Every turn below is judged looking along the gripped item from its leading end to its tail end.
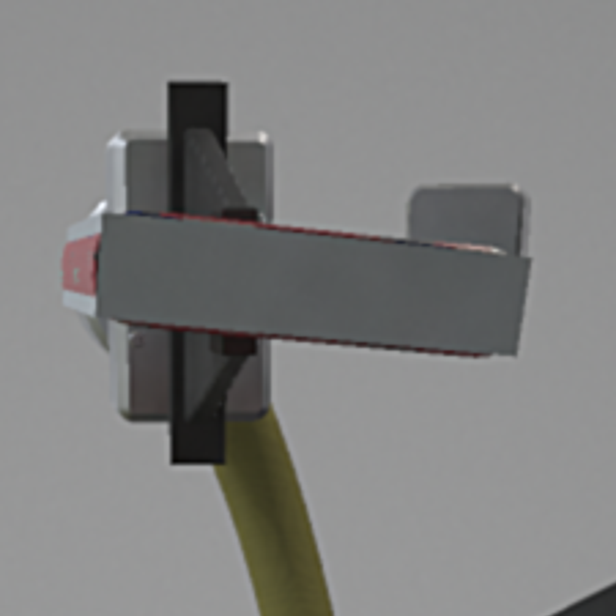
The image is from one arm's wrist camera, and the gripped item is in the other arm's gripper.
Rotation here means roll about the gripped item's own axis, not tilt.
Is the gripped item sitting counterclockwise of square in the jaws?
no
